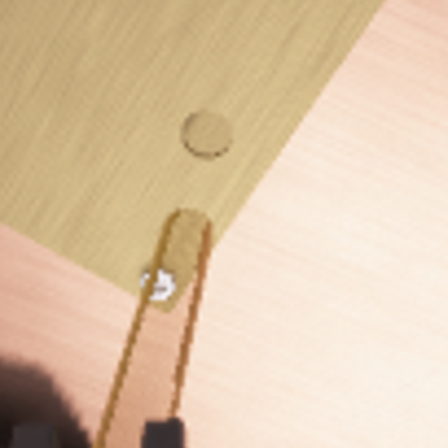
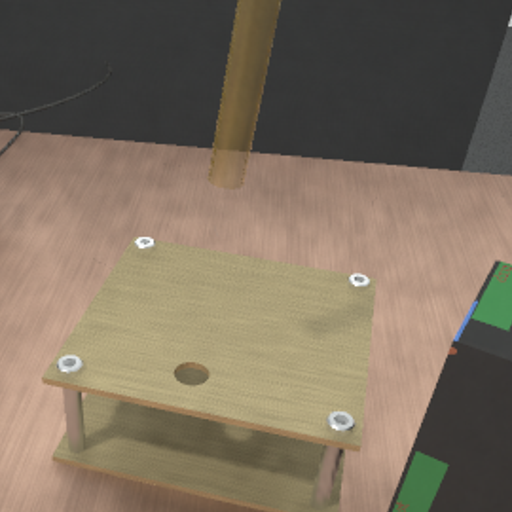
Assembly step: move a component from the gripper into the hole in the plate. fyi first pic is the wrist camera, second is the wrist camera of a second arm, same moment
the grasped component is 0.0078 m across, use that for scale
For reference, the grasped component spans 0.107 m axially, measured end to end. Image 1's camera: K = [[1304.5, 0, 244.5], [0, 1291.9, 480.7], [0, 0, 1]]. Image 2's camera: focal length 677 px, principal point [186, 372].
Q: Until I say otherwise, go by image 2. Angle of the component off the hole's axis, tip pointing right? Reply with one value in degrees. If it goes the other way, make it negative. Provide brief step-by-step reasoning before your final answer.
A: Tip at [225, 181]
30 mm back along its center line: [254, 28]
If it were straight, that would be at [238, 29]
The difference has a component of 15.5 px right
At about 5.38 px/mm, that's 15.5 / 5.38 = 2.9 mm
Its back end leans asin(2.9 / 30) = 6° that way, so its tip points left
Final answer: -6
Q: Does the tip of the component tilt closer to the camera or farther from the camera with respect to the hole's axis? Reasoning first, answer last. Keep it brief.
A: If it were straight, the component would be seen about 65° from end-on
It's seen about 69° from end-on
Its back end leans 69 - 65 = 4° farther from the camera, so its tip points closer to the camera
Final answer: closer
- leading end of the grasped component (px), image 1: [187, 233]
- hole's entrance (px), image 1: [207, 134]
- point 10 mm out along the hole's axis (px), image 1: [204, 155]
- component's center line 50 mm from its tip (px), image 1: [150, 375]
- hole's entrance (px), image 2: [191, 373]
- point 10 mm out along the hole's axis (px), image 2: [193, 343]
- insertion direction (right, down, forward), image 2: [-0.04, 0.75, 0.65]
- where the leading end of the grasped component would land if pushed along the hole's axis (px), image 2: [209, 369]
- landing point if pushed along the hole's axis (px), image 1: [203, 107]
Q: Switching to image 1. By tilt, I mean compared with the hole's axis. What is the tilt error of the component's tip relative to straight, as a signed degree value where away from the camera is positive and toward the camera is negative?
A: +6°
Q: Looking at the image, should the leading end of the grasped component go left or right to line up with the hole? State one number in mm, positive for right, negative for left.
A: 1.2
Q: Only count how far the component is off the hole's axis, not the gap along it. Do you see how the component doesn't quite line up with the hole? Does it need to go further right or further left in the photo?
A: It needs to go further right.
